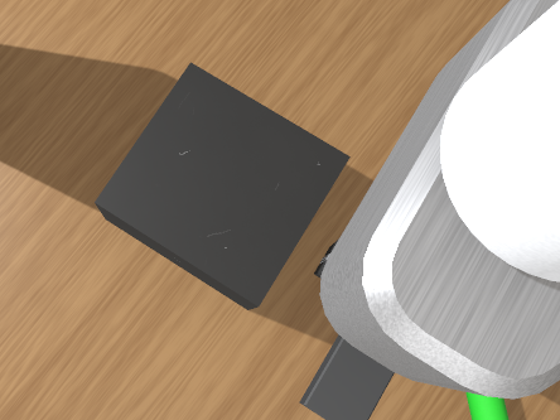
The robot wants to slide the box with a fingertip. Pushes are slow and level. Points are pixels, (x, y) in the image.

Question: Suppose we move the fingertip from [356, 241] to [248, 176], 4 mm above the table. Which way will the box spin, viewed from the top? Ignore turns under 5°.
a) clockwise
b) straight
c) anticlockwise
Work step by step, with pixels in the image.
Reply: In the image, it goes mostly left.
The center of mass is at [220, 190]. Projected to the push's height, it's at [217, 197].
The push's line passes above the center of mass.
Pushing left, above the center of mass, turns it counterclockwise.
Answer: c
